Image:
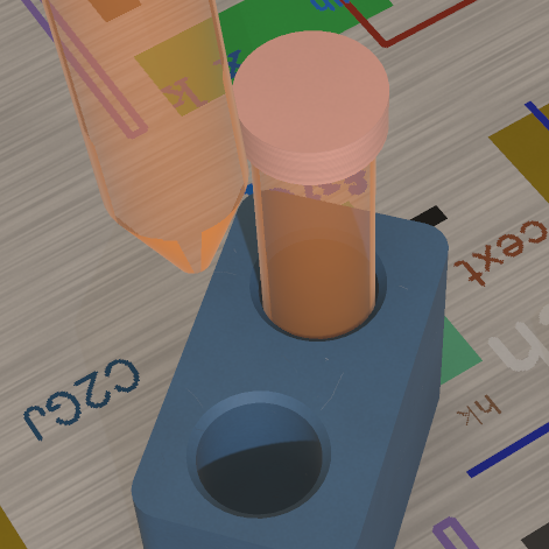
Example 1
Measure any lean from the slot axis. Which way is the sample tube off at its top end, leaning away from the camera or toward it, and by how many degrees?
Away from the camera, 2°
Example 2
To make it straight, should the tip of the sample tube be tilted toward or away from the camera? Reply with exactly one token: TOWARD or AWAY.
AWAY
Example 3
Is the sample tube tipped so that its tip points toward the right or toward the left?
Its tip points toward the right.
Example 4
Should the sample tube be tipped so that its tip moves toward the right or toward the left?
Its tip should move toward the left.
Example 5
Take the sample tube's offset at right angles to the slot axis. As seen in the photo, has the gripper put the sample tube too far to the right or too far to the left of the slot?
It has put it too far to the left.
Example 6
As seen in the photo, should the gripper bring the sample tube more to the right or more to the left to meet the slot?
It should bring it more to the right.
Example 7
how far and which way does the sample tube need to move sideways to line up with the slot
8 mm right
